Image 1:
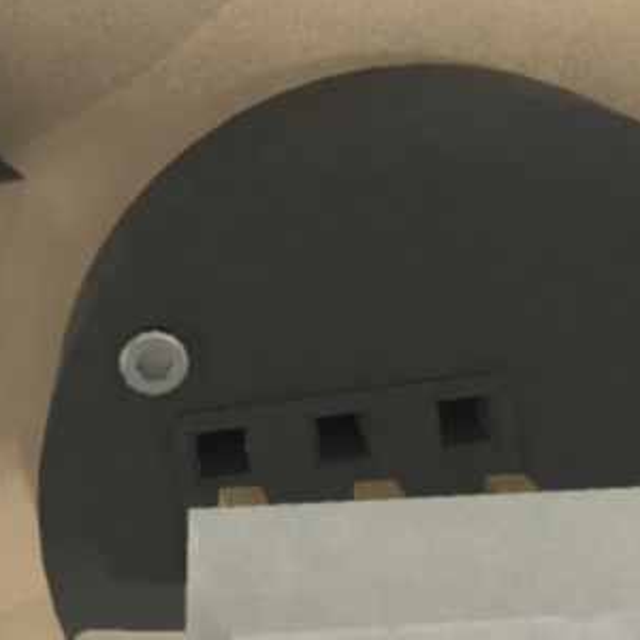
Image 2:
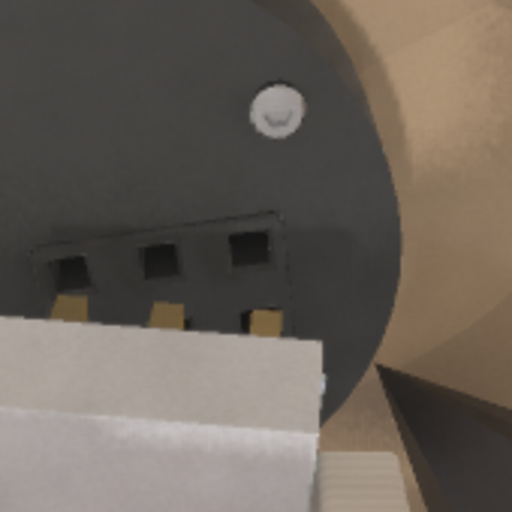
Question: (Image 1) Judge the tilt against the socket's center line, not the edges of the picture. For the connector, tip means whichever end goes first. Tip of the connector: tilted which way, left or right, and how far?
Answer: 7° to the left
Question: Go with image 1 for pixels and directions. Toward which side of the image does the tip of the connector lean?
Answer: Left
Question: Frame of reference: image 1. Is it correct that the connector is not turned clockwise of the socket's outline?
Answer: No
